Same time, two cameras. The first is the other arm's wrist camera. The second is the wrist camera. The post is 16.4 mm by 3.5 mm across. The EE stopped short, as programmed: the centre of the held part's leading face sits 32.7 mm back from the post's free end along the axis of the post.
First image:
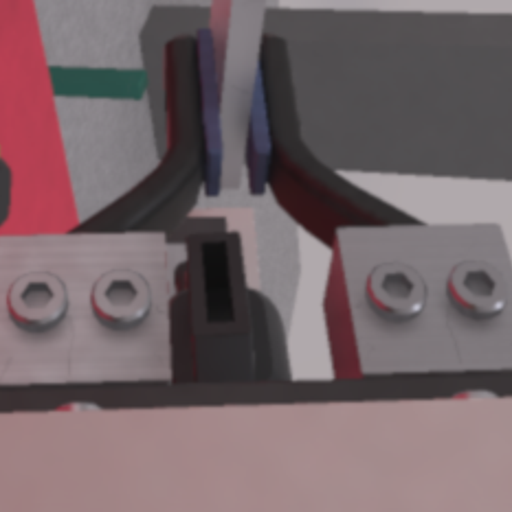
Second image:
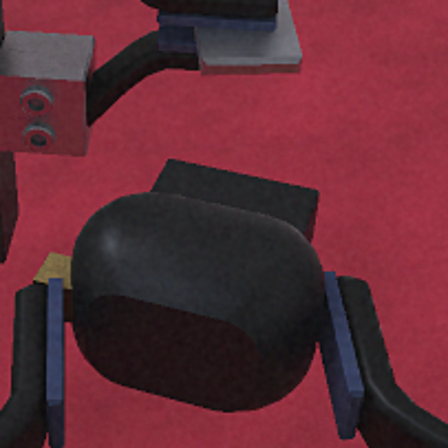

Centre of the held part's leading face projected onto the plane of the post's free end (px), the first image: (230, 174)
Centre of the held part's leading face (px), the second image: (240, 197)
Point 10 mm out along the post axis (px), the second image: (259, 105)
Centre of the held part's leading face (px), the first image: (217, 280)
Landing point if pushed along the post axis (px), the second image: (217, 65)
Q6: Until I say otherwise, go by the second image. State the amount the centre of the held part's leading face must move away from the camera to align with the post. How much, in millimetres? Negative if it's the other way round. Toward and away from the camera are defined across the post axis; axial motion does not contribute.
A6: 2.0
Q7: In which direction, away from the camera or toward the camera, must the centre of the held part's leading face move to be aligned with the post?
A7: Away
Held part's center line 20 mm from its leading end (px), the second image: (200, 287)
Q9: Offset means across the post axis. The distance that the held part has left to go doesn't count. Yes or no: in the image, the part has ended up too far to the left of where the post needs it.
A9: Yes
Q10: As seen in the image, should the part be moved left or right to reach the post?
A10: Right
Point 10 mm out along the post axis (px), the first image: (217, 174)
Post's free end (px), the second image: (252, 69)
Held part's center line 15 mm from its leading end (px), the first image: (220, 350)
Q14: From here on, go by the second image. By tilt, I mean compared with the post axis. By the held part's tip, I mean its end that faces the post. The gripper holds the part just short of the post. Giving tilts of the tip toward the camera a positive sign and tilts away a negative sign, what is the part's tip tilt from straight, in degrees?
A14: -9°
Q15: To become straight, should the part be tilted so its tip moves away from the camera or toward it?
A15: It should be tilted so its tip moves toward the camera.
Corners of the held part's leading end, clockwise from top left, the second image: (167, 156), (320, 189), (313, 239), (165, 206)
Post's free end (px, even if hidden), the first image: (221, 137)
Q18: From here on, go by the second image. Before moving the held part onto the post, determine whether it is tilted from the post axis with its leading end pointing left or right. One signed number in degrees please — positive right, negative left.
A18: 20
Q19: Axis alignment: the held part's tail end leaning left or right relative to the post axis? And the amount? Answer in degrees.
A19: 20° left
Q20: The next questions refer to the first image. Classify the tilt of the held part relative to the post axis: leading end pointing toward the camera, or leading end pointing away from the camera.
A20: Away
